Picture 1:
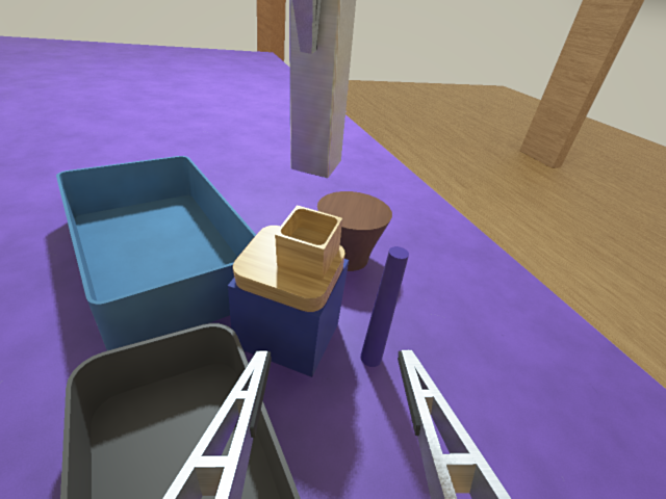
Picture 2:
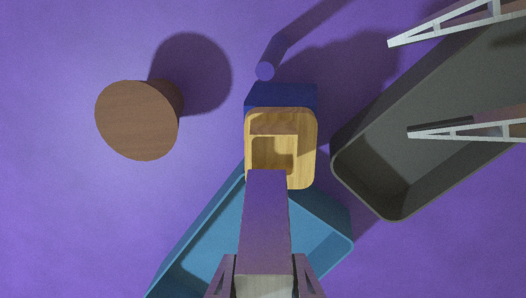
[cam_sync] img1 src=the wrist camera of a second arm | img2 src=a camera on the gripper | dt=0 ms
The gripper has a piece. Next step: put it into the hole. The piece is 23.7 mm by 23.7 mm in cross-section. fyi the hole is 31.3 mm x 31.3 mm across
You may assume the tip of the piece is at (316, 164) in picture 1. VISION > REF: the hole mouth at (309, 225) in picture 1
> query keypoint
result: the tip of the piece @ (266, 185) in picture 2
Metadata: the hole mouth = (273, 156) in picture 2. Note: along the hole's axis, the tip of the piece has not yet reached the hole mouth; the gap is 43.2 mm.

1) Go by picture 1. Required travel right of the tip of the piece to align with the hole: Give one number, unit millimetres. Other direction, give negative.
-3.1

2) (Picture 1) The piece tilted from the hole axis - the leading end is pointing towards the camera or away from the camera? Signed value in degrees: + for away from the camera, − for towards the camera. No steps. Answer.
-1

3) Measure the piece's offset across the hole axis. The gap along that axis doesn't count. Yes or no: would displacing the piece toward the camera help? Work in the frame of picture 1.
Yes
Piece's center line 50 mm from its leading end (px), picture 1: (320, 75)
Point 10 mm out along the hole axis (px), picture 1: (309, 213)
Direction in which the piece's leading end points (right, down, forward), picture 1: [-0.07, 0.74, 0.67]
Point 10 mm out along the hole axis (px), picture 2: (273, 162)
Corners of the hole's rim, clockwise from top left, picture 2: (251, 136), (295, 136), (294, 175), (251, 175)
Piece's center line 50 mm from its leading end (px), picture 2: (265, 237)
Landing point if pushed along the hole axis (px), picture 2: (266, 154)
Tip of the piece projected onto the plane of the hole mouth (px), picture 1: (314, 221)

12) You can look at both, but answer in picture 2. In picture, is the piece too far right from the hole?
No
